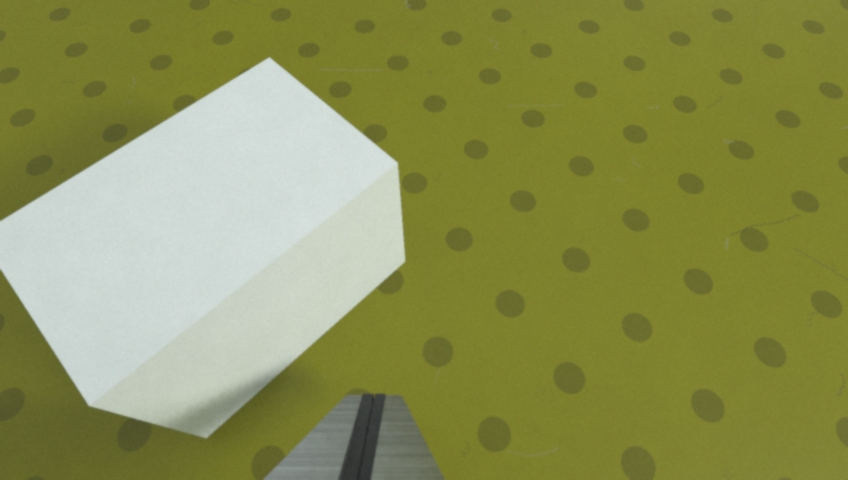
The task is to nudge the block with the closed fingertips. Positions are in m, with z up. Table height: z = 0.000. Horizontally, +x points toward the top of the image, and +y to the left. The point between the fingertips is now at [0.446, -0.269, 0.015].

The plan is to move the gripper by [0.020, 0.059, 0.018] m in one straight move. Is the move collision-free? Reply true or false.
false

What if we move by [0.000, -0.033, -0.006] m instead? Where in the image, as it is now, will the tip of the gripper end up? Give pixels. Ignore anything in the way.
[533, 409]

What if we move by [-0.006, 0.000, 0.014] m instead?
[365, 427]

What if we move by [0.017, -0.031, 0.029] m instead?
[548, 266]

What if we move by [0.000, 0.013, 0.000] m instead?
[312, 404]

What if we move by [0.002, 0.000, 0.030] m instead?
[357, 355]
